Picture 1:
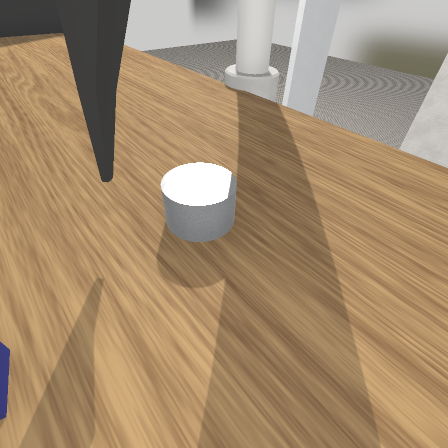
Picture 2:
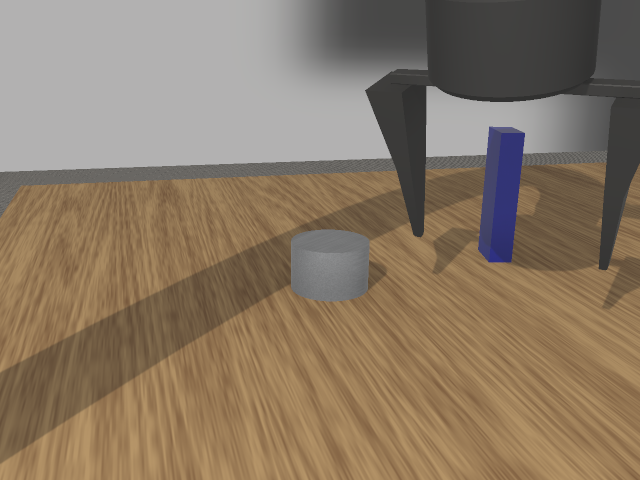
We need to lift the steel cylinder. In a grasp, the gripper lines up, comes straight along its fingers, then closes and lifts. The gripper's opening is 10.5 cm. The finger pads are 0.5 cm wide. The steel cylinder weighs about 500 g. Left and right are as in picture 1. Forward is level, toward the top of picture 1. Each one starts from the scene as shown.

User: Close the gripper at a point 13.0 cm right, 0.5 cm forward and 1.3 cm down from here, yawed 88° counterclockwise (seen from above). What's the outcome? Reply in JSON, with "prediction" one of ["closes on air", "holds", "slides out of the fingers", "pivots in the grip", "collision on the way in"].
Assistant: {"prediction": "slides out of the fingers"}

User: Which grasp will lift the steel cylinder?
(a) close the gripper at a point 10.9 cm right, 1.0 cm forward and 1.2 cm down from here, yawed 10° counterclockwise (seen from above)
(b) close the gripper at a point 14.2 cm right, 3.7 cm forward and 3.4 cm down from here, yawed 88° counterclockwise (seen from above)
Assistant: (a)
